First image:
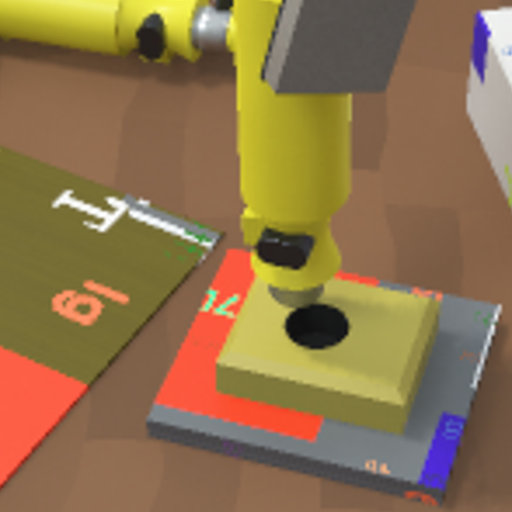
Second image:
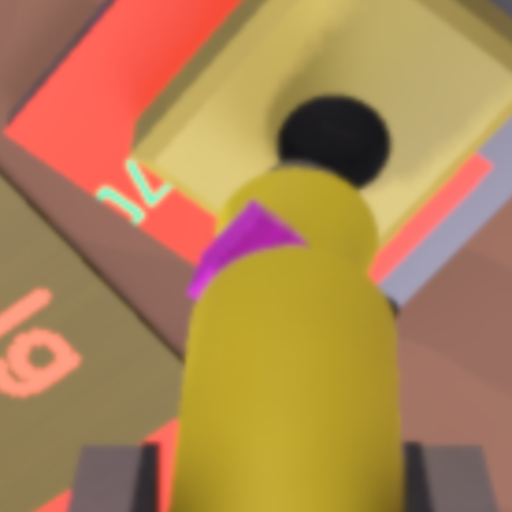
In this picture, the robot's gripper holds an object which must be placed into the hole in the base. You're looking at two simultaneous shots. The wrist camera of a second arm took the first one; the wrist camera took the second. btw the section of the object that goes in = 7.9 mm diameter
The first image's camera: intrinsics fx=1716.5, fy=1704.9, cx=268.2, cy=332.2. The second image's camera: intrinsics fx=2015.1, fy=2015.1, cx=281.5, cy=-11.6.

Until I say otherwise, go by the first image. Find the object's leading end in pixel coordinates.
(296, 291)

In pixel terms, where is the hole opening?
(317, 326)

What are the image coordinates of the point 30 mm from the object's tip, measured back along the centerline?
(294, 122)

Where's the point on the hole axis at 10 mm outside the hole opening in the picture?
(318, 275)

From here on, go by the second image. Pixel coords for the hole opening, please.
(333, 145)

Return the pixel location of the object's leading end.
(298, 199)

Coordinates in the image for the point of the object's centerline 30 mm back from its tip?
(289, 432)

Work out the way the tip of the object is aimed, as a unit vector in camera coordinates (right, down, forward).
[0.03, -0.41, 0.91]

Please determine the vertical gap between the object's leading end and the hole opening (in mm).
5.1 mm

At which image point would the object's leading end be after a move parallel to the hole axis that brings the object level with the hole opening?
(298, 167)

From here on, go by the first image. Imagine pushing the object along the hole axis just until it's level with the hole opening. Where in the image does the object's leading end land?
(296, 316)

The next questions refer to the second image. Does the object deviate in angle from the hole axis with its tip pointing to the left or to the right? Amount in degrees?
Right, 2 degrees

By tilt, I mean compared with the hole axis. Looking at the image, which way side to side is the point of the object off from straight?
Right

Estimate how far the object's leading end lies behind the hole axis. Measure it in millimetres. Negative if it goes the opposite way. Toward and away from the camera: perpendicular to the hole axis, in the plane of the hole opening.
+1.9

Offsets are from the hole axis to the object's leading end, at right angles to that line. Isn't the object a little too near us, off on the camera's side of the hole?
No

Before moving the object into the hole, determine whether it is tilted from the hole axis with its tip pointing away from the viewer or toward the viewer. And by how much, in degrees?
0 degrees
